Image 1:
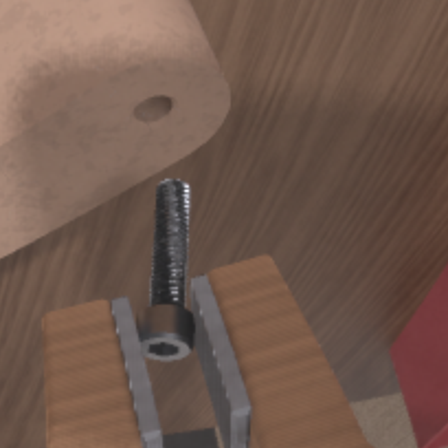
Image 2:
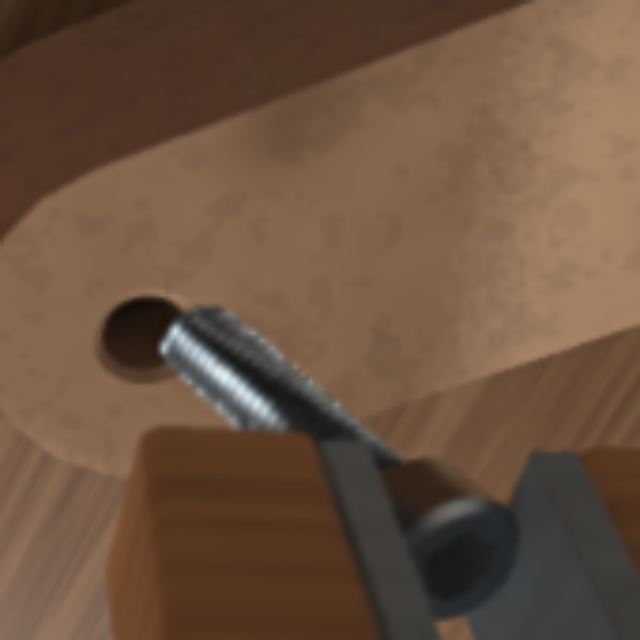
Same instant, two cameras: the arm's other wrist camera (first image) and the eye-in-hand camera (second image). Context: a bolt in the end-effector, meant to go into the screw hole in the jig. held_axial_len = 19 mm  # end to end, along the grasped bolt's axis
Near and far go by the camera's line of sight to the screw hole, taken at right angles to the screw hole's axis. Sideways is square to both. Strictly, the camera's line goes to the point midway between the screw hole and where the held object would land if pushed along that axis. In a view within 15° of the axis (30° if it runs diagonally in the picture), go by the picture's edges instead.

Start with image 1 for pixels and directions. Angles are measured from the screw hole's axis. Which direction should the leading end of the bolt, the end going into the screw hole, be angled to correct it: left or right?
left
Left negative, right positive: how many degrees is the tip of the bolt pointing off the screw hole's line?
16.6°
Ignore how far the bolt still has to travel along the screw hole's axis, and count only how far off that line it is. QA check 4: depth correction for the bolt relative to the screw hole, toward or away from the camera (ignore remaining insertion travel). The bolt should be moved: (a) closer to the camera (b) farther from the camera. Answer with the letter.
a
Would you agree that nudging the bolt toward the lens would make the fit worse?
No
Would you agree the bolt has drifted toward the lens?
No
